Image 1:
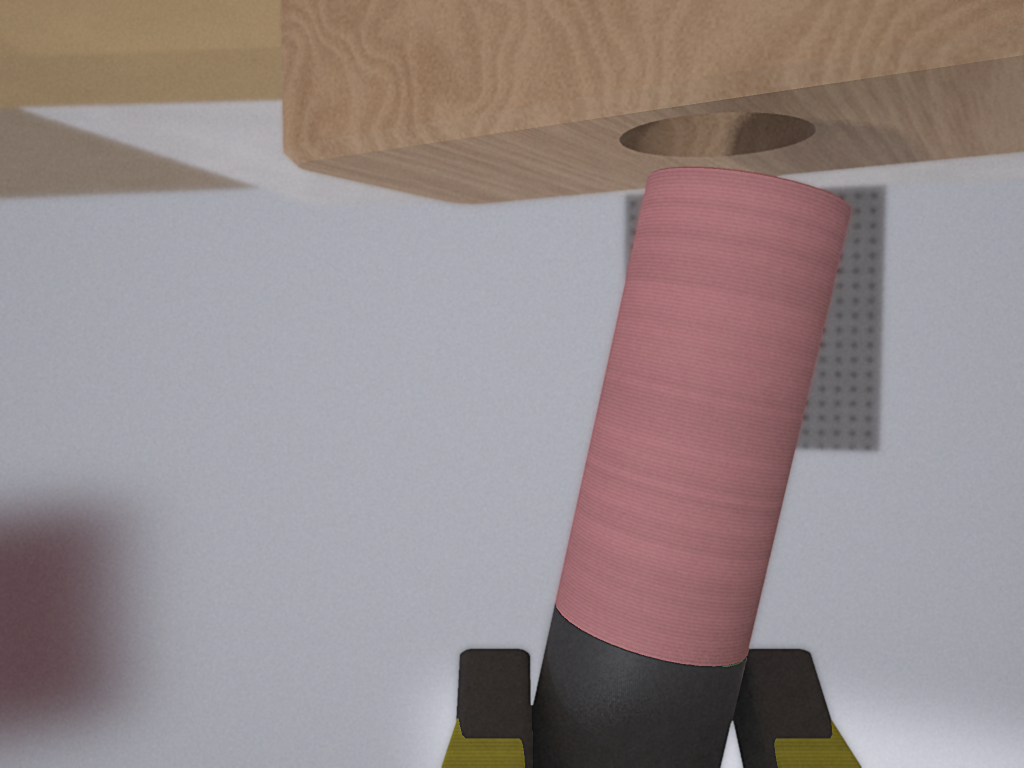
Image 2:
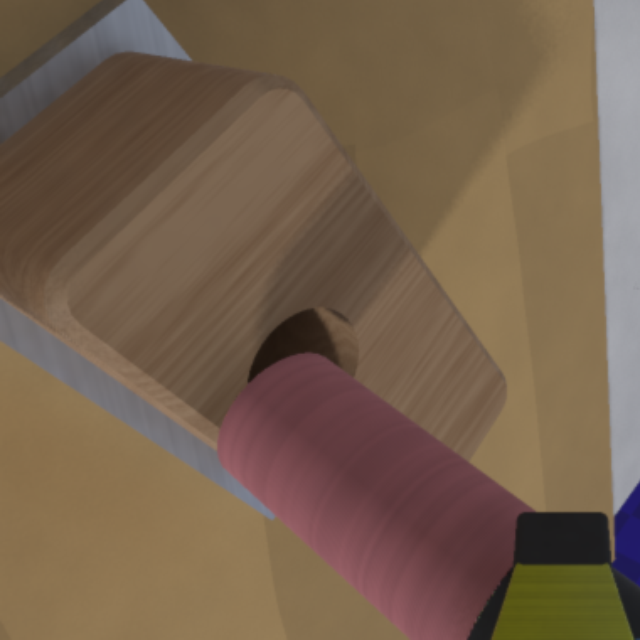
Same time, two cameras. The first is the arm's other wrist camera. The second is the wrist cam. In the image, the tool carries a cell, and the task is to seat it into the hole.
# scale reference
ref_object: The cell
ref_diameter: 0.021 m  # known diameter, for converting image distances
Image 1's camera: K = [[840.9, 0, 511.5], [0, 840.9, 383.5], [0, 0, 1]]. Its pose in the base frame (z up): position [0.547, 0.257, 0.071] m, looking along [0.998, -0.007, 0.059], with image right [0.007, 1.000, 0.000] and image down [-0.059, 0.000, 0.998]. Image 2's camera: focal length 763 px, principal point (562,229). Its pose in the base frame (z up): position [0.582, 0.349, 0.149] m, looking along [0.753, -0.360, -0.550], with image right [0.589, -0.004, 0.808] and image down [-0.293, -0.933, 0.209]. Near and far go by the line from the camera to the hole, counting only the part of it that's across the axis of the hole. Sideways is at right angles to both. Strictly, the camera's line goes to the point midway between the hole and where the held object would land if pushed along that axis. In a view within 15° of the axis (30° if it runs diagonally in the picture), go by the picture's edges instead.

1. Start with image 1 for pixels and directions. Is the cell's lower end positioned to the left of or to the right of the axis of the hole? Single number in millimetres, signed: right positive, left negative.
+4

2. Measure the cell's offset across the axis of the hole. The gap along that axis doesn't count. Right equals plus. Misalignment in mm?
4 mm

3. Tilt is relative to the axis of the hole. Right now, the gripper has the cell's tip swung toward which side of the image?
Right

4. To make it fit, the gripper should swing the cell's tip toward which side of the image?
Left

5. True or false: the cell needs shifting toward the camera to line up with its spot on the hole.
False

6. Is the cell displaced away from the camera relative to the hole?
No

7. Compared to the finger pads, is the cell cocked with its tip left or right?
Right
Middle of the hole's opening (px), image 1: (715,137)
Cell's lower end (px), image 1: (747,192)
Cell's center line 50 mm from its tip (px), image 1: (643,649)
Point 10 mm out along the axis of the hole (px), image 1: (713,223)
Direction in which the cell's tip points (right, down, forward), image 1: [0.21, -0.98, -0.06]
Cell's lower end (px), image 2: (279,413)
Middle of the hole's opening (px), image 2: (306,371)
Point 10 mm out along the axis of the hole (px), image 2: (345,390)
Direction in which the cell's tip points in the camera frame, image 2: [-0.79, -0.40, 0.46]
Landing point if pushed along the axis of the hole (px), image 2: (248,395)
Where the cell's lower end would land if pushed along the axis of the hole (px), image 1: (748,112)

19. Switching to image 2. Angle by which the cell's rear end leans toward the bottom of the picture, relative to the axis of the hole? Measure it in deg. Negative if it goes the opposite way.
+8
